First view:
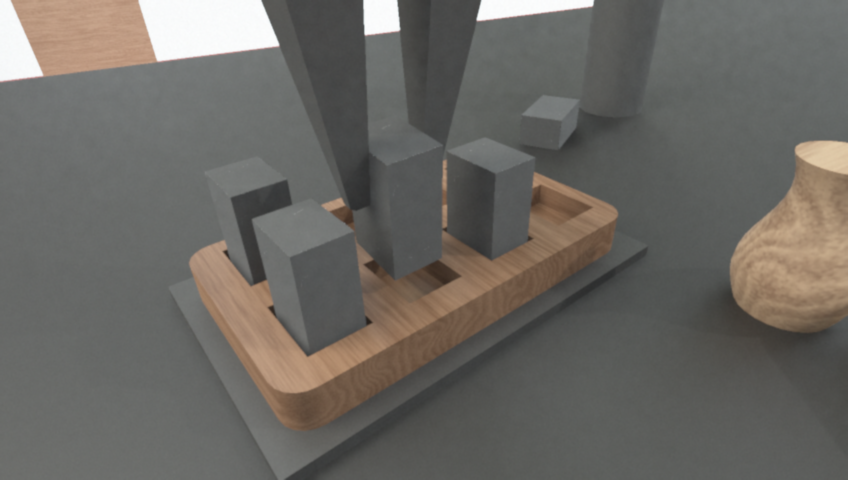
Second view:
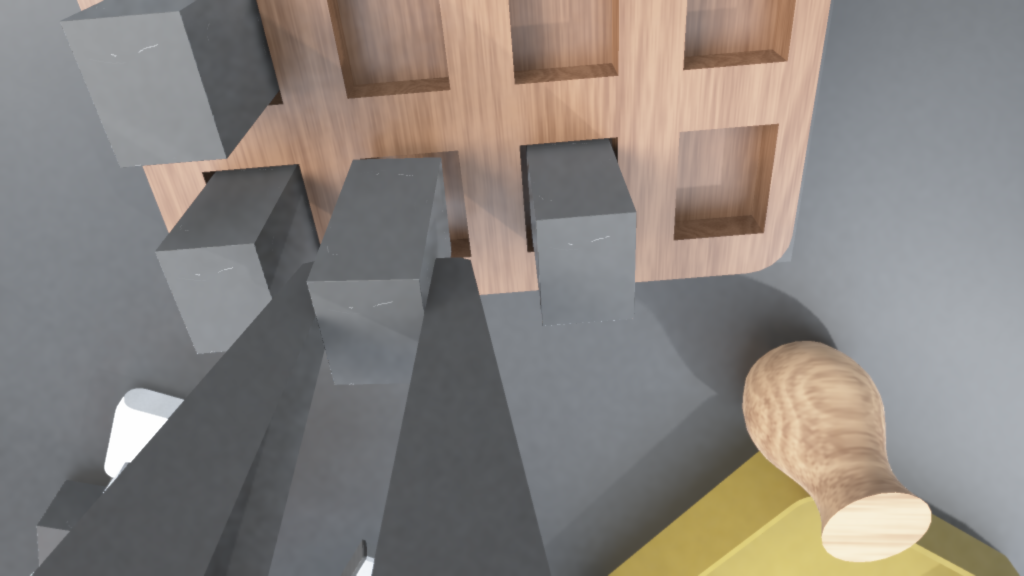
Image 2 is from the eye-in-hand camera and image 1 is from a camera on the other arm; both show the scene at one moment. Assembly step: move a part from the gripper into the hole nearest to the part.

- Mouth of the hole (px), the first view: (411, 270)
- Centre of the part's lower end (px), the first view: (398, 250)
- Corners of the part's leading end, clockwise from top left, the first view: (356, 242), (401, 223), (442, 258), (394, 281)
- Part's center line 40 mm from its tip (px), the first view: (392, 156)
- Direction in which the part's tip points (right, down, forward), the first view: [0.02, 0.78, 0.62]
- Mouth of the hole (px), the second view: (418, 210)
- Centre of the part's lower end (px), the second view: (404, 207)
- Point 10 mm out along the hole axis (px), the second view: (415, 228)
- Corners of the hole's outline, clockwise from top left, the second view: (359, 158), (458, 150), (471, 257), (382, 264)
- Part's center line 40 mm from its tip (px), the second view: (379, 313)
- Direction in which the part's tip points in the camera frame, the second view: [0.01, -0.62, 0.78]
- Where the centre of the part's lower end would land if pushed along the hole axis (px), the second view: (407, 193)
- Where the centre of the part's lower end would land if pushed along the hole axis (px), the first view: (399, 266)

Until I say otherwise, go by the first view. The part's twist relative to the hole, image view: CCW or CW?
CW

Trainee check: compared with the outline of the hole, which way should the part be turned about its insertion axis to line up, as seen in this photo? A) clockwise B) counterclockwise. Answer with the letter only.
B

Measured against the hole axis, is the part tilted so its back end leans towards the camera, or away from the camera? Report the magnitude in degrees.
Towards, 6 degrees

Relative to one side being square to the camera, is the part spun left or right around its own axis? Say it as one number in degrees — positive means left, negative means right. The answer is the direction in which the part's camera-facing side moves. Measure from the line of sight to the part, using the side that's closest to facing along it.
-31

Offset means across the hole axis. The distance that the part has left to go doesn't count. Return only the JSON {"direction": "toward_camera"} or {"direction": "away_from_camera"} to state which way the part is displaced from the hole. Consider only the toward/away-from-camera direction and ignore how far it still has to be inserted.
{"direction": "away_from_camera"}

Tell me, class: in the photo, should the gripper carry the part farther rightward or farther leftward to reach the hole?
It should carry it farther rightward.
